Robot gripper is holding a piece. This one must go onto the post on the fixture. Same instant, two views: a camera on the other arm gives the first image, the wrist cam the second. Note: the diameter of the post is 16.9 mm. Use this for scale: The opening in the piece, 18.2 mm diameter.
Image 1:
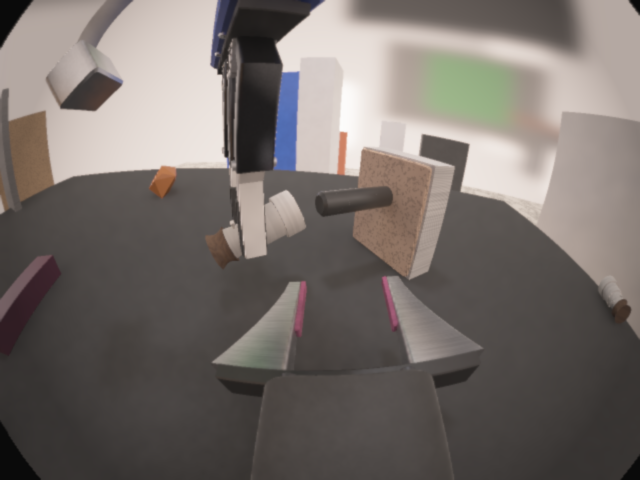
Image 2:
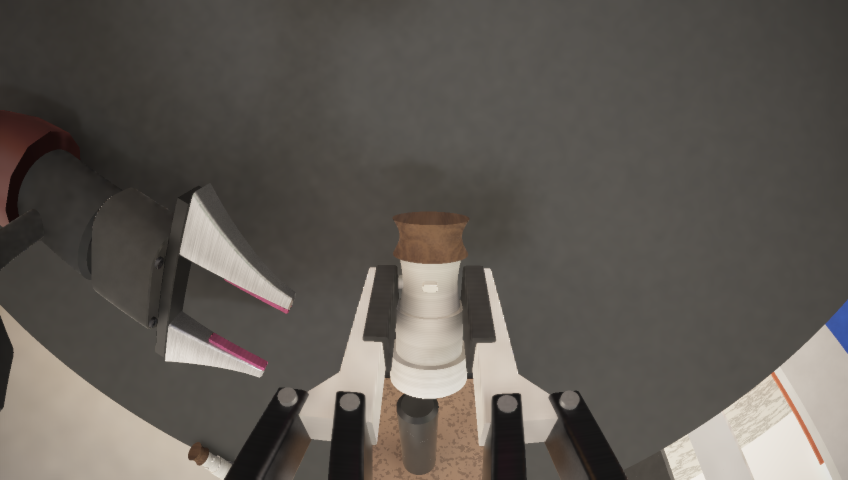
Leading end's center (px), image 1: (295,209)
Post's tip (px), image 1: (319,204)
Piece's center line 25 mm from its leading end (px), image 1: (260,227)
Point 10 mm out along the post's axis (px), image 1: (305,206)
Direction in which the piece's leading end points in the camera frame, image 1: [0.84, -0.47, 0.27]
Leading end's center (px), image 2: (428,376)
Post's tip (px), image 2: (417,403)
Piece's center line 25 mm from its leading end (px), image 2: (429,315)
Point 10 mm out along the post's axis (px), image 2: (417,390)
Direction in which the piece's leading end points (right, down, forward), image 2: [-0.01, 0.98, 0.21]
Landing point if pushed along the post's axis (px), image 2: (428,398)
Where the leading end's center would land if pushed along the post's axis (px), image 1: (316,206)
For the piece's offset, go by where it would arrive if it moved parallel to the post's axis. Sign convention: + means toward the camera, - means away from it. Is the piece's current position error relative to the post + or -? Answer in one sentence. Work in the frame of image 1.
The error is -.
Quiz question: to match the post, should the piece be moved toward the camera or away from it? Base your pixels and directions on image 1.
Toward it
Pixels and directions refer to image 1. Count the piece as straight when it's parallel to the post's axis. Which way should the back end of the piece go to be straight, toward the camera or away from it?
Toward the camera, by 8°.
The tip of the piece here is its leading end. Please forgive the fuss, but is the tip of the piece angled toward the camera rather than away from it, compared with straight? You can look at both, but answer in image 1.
Yes
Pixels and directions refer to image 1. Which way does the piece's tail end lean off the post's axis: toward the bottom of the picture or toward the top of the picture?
Down
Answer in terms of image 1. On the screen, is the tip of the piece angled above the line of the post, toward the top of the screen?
Yes
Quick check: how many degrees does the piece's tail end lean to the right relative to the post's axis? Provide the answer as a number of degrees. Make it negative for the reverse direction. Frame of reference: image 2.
1
